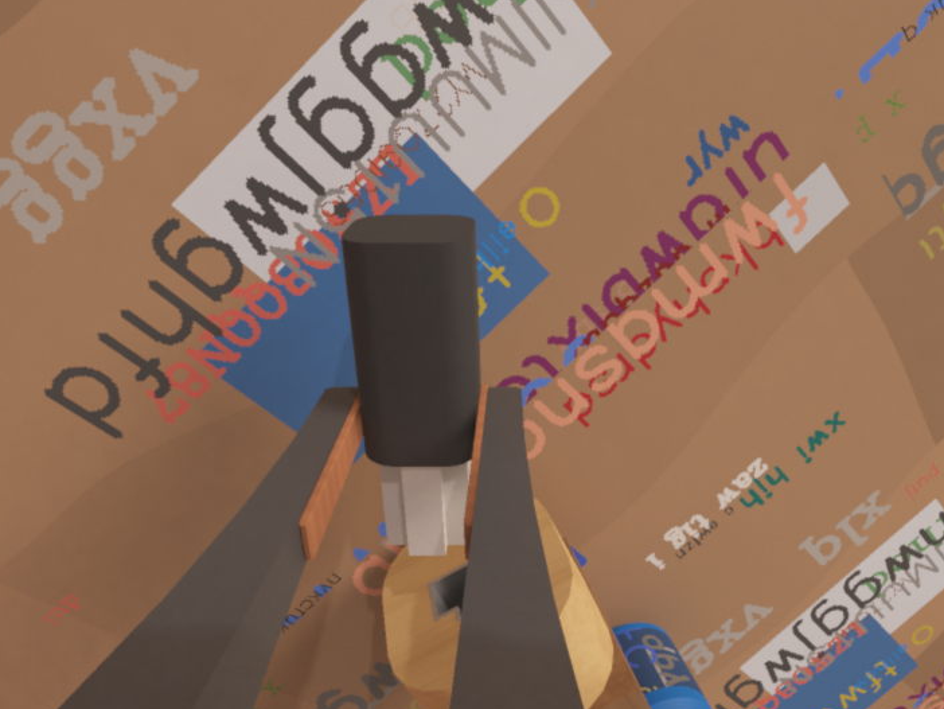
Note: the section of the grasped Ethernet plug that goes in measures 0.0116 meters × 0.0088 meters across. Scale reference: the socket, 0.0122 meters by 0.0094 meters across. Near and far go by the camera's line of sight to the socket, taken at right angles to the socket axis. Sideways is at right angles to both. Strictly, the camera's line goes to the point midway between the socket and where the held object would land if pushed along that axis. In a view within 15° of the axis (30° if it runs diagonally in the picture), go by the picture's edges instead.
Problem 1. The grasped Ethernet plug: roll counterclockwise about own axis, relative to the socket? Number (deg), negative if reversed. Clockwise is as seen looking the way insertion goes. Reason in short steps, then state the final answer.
Across its tip, its midline runs from [392, 530] to [472, 530]
Matched to the socket, that would run from [391, 537] to [471, 523]
So it's rolled about 15° clockwise
=> -15
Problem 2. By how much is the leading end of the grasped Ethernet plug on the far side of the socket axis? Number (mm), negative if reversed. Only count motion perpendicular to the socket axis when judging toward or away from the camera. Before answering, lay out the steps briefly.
Tip at [432, 530], socket at [469, 581]
Gap along the axis ≈ 13.2 mm
Pushed straight in, it lands at [471, 589]
Its miss has a component of 7.6 px closer to the camera
Scale that way ≈ 4.34 px/mm
Offset = 7.6 / 4.34 = 1.8 mm
=> -1.8
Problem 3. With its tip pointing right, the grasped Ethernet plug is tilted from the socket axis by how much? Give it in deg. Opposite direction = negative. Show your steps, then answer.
Tip at [432, 530]
30 mm back along its center line: [418, 340]
If it were straight, that would be at [322, 366]
The difference has a component of 93.3 px right
At about 8.1 px/mm, that's 93.3 / 8.1 = 11.5 mm
Its tail end leans asin(11.5 / 30) = 23° that way, so its tip points left
=> -23
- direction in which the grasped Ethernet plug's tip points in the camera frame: [0.00, 0.91, 0.42]
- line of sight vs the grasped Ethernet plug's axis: 51 deg
